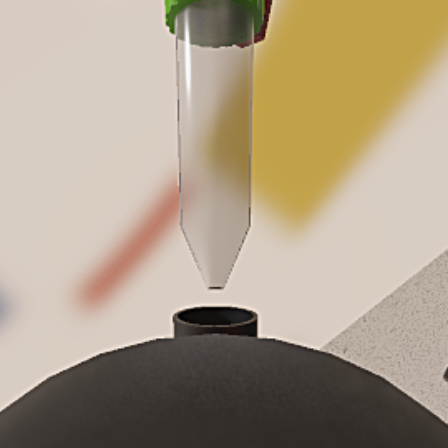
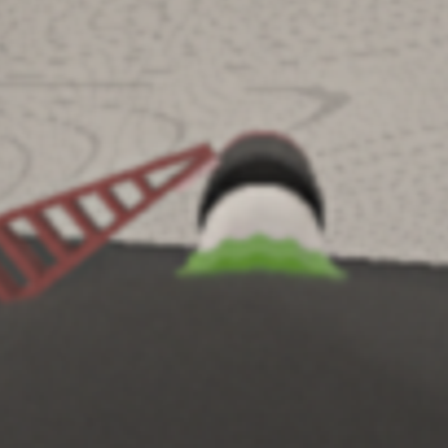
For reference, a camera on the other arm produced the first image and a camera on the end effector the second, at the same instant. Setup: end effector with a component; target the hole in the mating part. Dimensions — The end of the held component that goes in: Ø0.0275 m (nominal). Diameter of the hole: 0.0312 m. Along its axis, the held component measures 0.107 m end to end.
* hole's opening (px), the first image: (215, 315)
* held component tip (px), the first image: (215, 288)
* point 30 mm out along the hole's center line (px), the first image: (215, 241)
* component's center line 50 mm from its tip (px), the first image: (215, 156)
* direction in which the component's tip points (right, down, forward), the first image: [0.00, 0.98, 0.20]
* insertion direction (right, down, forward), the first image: [0.00, 0.98, 0.20]
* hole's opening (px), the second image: (261, 215)
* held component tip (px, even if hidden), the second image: (261, 223)
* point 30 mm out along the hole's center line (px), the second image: (261, 238)
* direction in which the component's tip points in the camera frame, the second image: [0.00, -0.16, 0.99]
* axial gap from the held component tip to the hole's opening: 11.1 mm
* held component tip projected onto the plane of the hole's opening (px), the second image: (261, 215)
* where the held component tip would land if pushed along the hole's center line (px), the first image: (215, 315)
